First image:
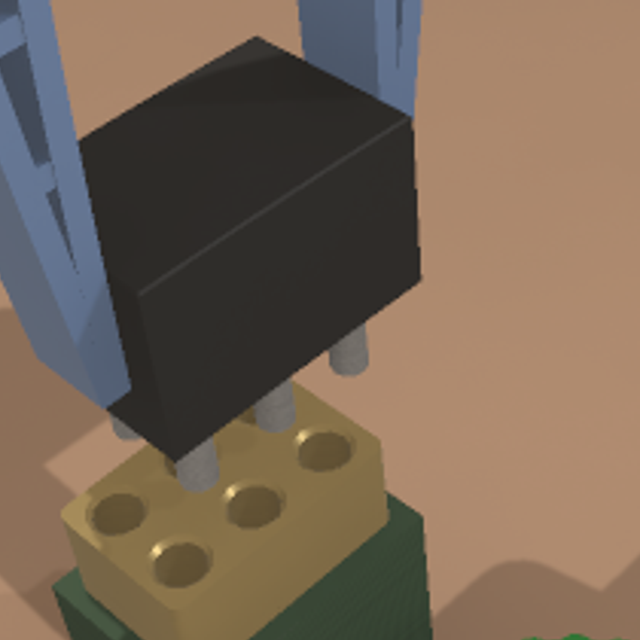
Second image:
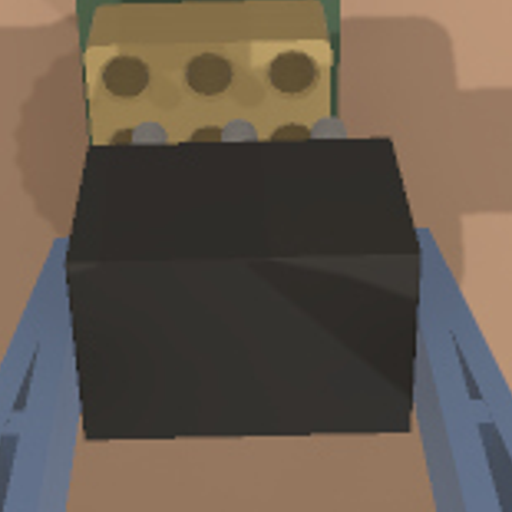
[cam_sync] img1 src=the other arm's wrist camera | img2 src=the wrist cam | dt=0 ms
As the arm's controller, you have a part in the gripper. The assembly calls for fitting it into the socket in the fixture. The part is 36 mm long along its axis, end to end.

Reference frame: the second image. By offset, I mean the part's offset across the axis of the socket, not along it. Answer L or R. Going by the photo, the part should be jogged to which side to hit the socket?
L
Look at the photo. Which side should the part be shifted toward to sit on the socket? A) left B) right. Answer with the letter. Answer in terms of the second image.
A
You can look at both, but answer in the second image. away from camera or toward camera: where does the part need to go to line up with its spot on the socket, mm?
toward camera, 1.8 mm
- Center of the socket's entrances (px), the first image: [221, 478]
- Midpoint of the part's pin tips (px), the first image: [242, 393]
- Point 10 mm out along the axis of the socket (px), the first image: [209, 422]
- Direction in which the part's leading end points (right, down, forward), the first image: [-0.05, 0.64, 0.77]
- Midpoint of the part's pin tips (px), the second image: [240, 171]
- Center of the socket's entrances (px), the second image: [210, 113]
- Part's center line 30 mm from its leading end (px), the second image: [244, 318]
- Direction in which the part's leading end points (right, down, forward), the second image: [-0.01, -0.44, 0.90]
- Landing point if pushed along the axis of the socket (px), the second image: [238, 123]
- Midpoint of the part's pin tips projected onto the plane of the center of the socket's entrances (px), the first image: [255, 466]
